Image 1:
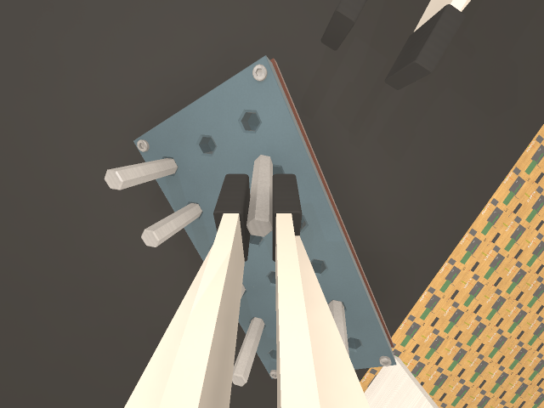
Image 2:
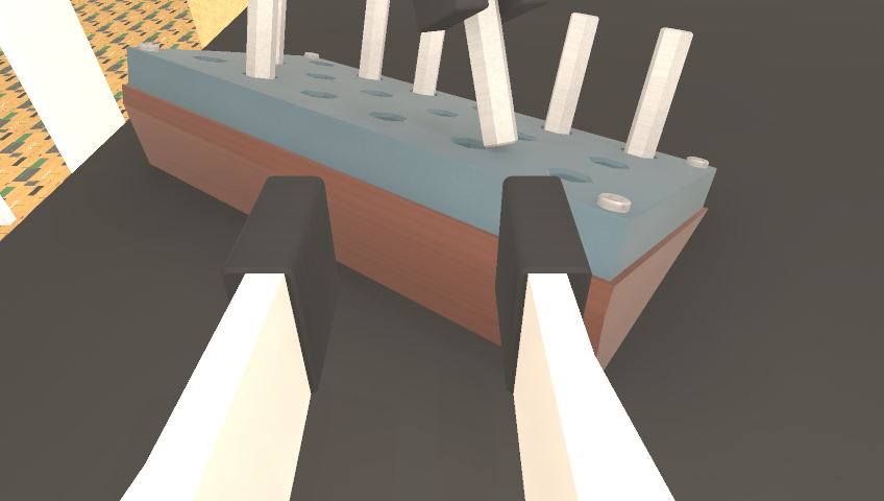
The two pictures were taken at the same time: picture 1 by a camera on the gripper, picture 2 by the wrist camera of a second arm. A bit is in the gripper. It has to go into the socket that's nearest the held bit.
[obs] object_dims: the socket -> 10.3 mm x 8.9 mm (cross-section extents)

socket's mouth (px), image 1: (274, 175)
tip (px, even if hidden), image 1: (263, 162)
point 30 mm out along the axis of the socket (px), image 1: (259, 189)
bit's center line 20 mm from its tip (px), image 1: (262, 182)
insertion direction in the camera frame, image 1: [0.22, -0.31, 0.92]
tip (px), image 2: (501, 144)
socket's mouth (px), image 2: (470, 143)
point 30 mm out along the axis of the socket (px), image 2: (492, 26)
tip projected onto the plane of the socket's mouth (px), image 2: (500, 150)
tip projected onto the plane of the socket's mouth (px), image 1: (264, 161)

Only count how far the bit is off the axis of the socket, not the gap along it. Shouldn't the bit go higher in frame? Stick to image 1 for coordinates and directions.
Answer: No

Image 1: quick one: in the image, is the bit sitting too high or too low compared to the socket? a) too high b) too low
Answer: a

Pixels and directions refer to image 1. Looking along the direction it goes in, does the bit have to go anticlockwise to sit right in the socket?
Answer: Yes

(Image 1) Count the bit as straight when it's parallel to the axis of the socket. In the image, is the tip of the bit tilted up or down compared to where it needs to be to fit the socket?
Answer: up

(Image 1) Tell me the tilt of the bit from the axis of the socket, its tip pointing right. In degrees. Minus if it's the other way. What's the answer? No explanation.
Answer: -12

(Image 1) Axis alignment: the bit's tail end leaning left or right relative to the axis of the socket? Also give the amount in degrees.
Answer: right, 12 deg
